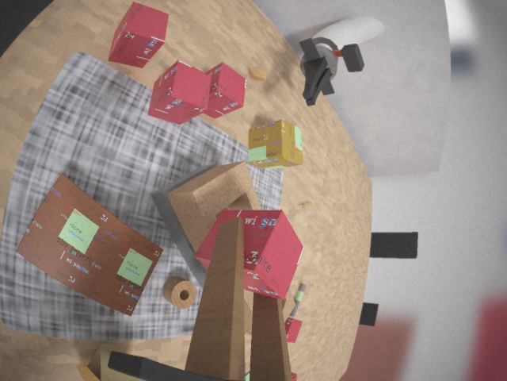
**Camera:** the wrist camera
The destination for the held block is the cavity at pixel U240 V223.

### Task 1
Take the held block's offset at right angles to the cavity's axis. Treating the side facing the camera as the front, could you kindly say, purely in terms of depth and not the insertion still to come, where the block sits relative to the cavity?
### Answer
In front of it
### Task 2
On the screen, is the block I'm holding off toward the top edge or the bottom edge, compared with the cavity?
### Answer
bottom
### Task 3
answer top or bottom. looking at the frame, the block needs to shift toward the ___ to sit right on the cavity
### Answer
top
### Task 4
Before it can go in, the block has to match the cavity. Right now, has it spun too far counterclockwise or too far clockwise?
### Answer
counterclockwise
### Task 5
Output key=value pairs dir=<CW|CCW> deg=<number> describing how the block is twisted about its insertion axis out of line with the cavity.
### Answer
dir=CCW deg=19
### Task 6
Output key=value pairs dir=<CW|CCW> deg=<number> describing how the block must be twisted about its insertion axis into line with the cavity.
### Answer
dir=CW deg=19
